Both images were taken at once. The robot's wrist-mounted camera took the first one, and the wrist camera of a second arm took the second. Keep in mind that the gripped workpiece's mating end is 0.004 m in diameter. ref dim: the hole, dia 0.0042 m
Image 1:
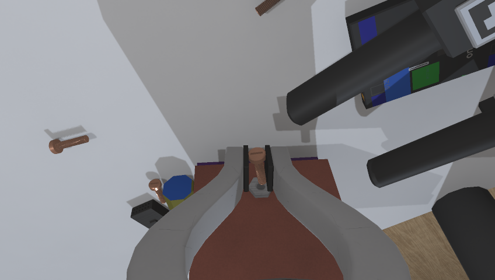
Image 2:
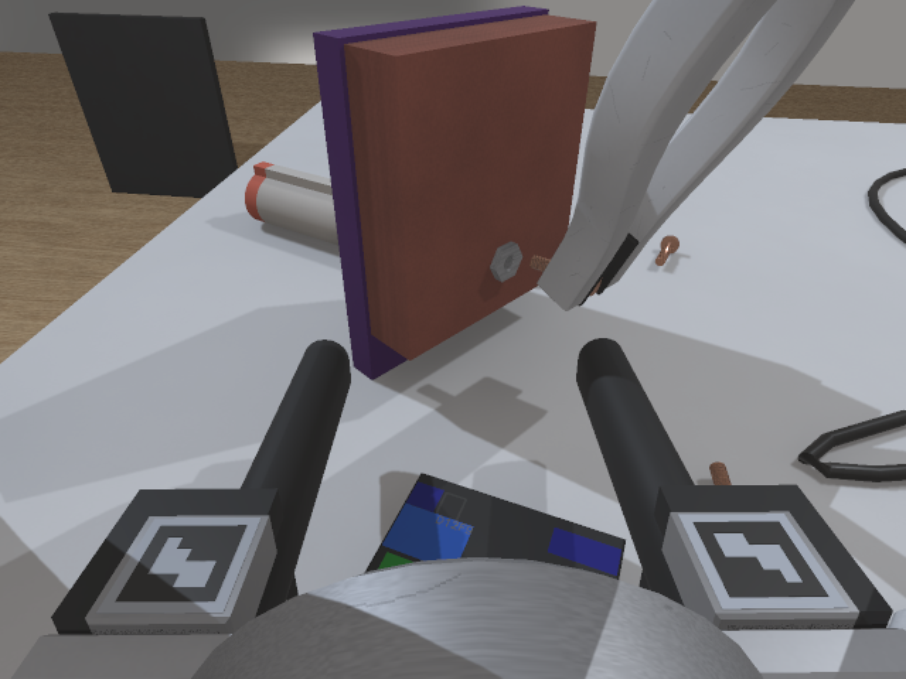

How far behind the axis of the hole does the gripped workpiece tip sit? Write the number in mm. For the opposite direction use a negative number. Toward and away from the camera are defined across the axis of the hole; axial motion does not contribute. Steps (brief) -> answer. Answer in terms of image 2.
Image 2: tip at (533, 261), hole at (509, 263)
Image 1: tip at (262, 181), hole at (260, 185)
Let g be the gap along the axis, d the offset away from image 2's camera, and s the offset downward in image 2
s ≈ -3.3 mm
In image 2 it looks 5.7 mm out along the axis: 0.84 g + 0.54 d + 0.01 s = 5.7
In image 1 it looks 0.7 mm across the axis (right is positive): -0.9 d + 0.44 s = 0.7
Solving: g = 8.4 mm, d = -2.4 mm
=> -2.4
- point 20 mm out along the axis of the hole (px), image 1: (262, 158)
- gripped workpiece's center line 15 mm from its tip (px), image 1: (257, 160)
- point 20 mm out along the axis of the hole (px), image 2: (565, 289)
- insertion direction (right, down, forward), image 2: [-0.71, -0.42, 0.56]
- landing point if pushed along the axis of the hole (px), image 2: (510, 251)
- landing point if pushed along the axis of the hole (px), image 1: (261, 192)
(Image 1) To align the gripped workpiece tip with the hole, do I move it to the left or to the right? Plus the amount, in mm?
left, 0.7 mm
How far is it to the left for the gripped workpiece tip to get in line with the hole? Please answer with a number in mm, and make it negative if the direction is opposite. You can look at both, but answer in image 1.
0.7
